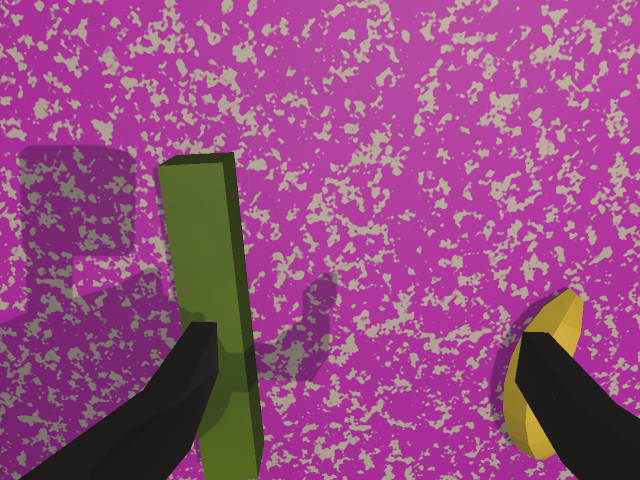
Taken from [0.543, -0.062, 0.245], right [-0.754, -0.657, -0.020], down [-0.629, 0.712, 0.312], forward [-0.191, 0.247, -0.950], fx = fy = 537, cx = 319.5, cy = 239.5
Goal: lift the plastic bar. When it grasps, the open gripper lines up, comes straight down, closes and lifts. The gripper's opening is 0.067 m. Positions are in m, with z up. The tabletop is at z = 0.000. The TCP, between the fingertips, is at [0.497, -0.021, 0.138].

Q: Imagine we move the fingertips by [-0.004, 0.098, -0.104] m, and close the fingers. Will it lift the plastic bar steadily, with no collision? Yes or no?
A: No
